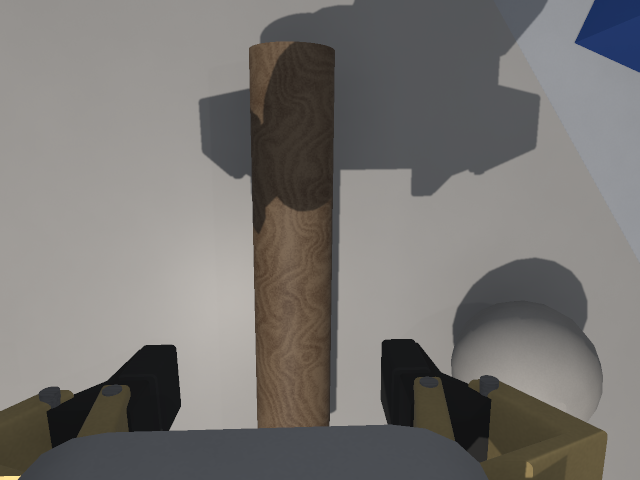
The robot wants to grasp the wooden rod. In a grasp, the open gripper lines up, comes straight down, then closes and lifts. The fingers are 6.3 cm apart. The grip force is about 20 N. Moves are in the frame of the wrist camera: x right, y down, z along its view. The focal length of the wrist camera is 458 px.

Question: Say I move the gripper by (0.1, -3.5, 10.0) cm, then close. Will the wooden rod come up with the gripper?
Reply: Yes.

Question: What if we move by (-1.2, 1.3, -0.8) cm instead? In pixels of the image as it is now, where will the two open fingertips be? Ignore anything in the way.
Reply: (129, 427) and (343, 421)

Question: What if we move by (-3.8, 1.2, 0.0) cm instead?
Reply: (58, 414) and (260, 409)
